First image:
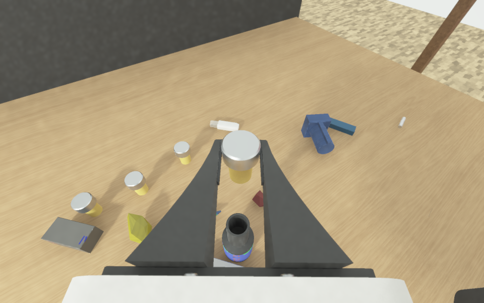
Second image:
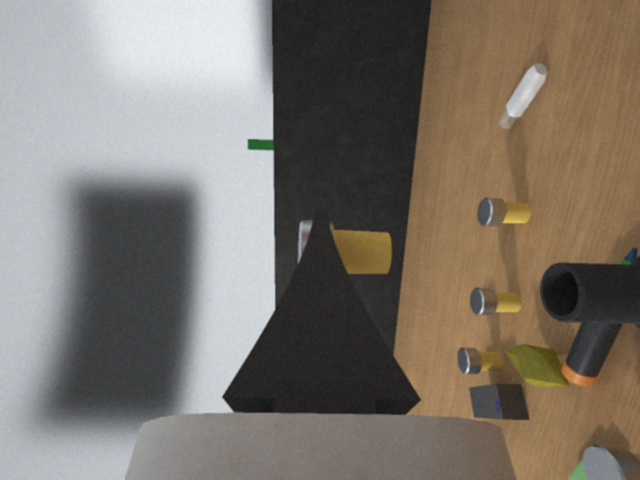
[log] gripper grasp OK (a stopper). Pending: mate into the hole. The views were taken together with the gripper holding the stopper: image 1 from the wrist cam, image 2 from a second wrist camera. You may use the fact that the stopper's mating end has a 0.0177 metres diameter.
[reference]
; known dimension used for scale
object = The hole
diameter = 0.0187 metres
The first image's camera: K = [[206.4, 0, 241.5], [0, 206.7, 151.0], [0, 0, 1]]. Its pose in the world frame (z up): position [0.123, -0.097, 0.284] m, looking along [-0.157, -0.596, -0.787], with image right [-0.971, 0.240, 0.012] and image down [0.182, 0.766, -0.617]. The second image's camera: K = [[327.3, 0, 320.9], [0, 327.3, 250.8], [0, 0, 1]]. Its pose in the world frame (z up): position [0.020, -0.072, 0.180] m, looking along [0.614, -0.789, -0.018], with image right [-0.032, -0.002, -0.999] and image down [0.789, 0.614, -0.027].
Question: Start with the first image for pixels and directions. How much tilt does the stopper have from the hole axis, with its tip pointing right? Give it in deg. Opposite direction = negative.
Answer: 0

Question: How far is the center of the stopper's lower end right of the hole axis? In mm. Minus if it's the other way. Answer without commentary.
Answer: 2.1

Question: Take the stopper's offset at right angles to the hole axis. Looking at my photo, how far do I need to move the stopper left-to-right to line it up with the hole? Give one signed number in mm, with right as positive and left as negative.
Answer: -2.1 mm

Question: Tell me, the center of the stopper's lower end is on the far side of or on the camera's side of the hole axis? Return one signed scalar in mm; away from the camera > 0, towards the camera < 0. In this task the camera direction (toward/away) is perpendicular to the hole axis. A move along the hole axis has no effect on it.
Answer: 15.5

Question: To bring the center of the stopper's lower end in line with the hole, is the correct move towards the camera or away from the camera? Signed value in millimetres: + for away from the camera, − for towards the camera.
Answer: -15.5
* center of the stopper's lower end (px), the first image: (240,174)
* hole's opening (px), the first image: (237,224)
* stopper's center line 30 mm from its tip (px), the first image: (240,149)
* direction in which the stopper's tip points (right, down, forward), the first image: [-0.01, 0.62, 0.79]
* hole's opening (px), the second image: (559,292)
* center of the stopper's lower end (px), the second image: (386,252)
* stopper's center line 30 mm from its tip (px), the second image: (314,251)
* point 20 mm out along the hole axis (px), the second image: (508,290)
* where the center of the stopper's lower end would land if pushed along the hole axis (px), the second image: (546,257)
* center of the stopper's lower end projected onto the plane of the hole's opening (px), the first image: (240,209)

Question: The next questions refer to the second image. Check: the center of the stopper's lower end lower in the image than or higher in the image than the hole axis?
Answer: higher

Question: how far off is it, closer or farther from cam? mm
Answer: farther, 7.3 mm

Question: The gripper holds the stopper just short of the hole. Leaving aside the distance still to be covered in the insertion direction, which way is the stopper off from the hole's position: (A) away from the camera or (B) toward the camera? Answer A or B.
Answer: A
